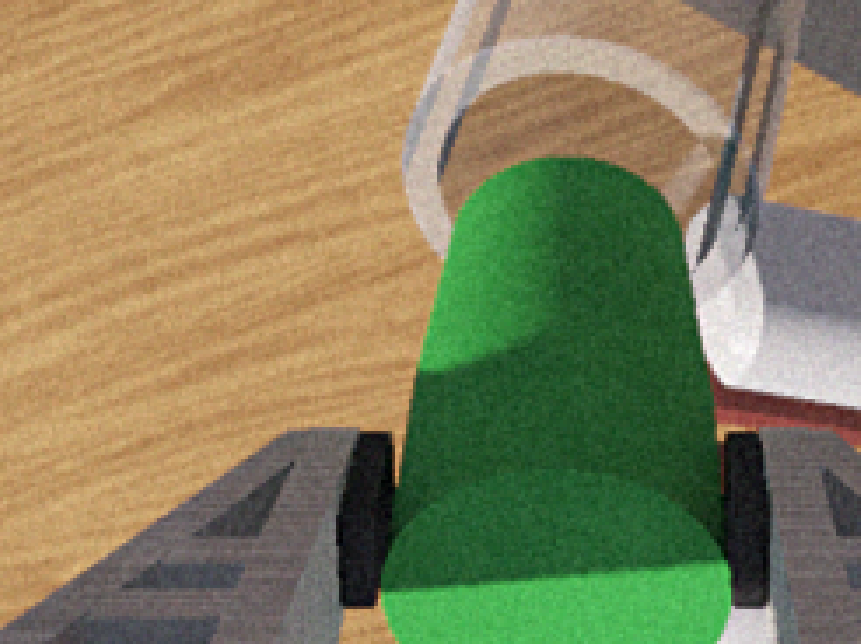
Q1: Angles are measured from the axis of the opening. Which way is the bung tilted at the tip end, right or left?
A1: Left
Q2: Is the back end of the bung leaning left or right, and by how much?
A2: Right, 8.9°
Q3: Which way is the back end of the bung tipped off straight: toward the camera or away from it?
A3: The back end is tipped toward the camera.
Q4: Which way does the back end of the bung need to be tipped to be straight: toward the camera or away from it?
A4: The back end needs to be tipped away from the camera.
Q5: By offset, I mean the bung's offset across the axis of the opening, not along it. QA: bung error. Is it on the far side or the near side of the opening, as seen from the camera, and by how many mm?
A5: Far side, 1.7 mm
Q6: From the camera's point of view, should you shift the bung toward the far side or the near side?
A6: The near side
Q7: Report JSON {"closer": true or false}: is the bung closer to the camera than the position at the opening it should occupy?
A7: {"closer": false}
